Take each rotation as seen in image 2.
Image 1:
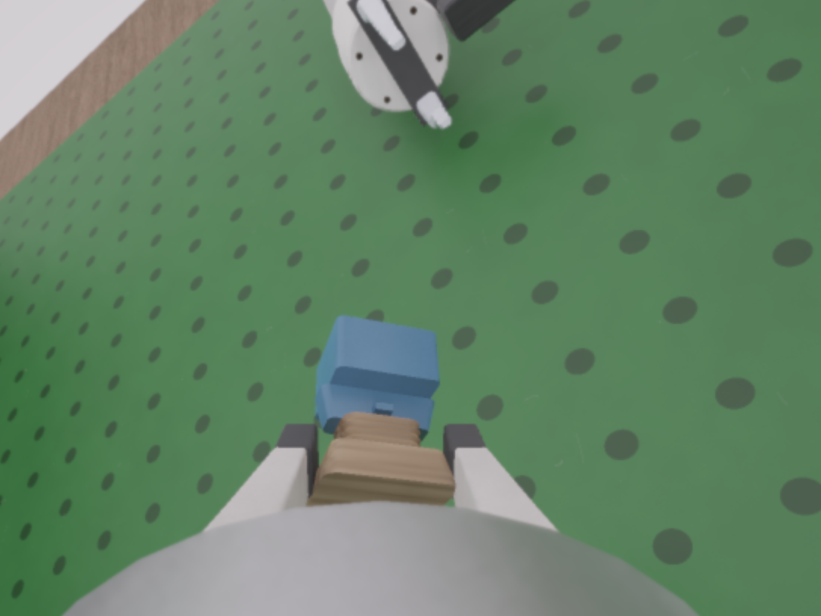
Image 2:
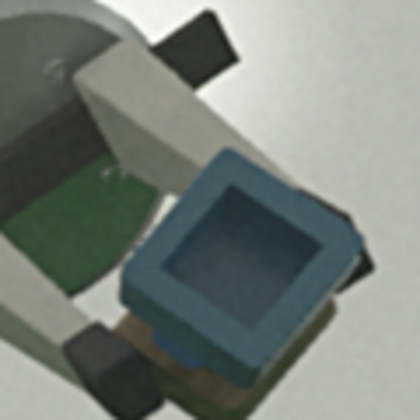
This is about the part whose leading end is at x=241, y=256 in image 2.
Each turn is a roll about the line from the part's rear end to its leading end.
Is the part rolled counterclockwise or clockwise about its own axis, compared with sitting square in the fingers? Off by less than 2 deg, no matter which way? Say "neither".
Counterclockwise
